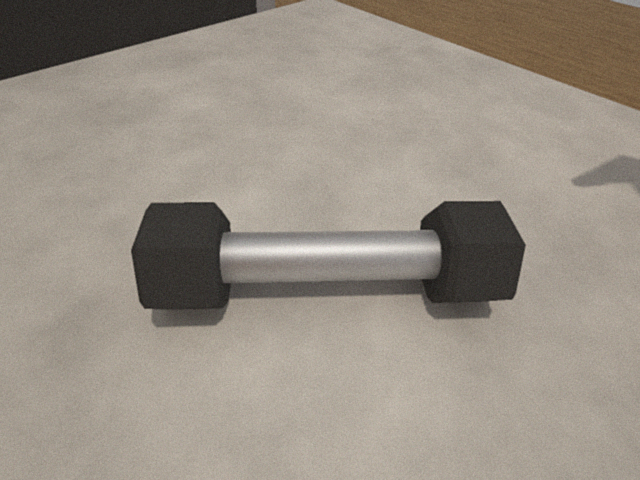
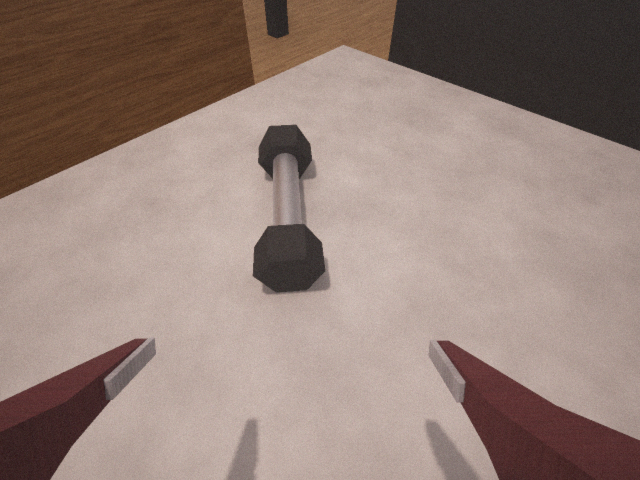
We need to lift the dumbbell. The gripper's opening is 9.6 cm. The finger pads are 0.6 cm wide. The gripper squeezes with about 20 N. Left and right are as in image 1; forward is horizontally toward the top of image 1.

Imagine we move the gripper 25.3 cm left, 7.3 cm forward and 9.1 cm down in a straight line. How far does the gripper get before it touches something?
All the way
